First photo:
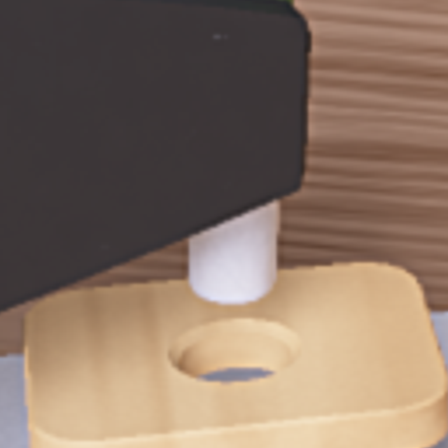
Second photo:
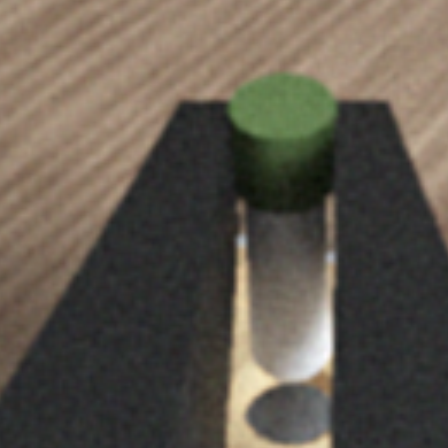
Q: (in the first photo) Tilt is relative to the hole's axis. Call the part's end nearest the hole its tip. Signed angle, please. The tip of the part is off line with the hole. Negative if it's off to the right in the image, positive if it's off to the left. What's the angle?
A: 4°
